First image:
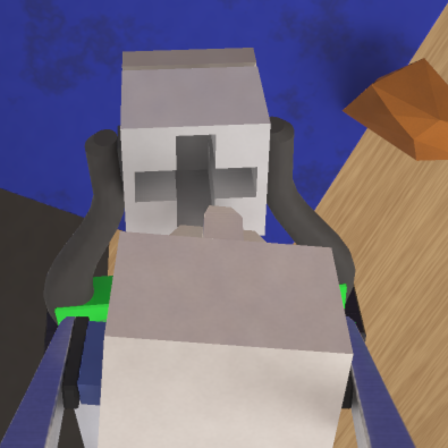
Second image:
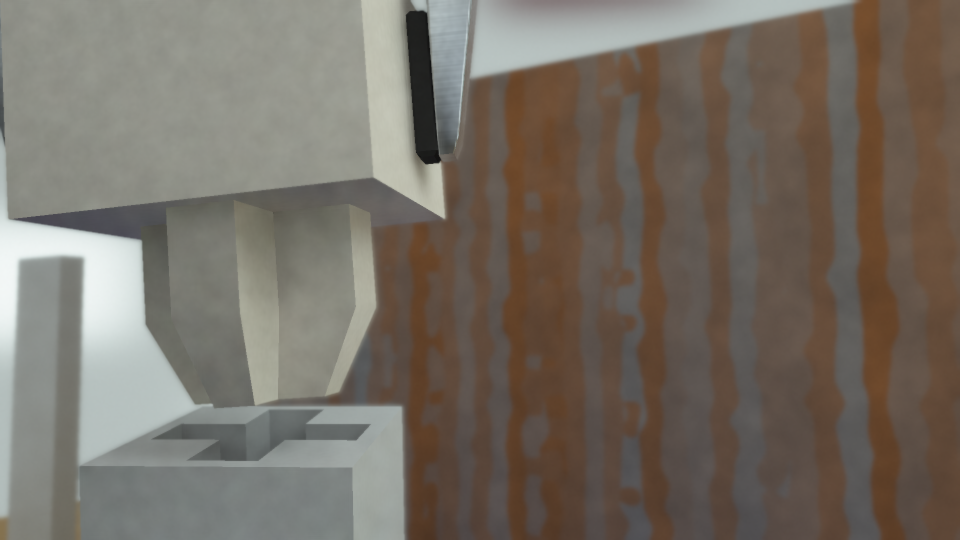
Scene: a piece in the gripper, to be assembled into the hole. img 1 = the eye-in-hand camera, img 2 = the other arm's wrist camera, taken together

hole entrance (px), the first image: (195, 184)
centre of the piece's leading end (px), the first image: (216, 236)
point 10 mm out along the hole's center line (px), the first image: (199, 219)
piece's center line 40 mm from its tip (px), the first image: (218, 398)
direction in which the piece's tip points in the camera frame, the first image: [0.00, -0.42, 0.91]
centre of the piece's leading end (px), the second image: (267, 398)
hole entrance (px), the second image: (264, 431)
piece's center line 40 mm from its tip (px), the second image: (247, 40)
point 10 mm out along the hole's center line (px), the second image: (262, 349)
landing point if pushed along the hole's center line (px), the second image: (269, 451)
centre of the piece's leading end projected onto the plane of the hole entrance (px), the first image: (214, 216)
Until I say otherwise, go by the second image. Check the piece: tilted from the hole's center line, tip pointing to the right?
yes
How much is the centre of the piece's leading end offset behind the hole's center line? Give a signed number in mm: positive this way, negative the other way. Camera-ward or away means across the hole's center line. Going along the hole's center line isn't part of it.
-9
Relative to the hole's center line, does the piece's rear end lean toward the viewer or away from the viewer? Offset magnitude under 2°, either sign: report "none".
away
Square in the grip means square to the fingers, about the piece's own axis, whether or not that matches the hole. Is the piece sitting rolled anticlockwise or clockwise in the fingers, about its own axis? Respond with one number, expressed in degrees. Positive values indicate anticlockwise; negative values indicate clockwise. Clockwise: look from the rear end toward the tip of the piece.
-5
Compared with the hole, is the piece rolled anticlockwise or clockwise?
clockwise
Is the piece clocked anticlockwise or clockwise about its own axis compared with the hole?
clockwise
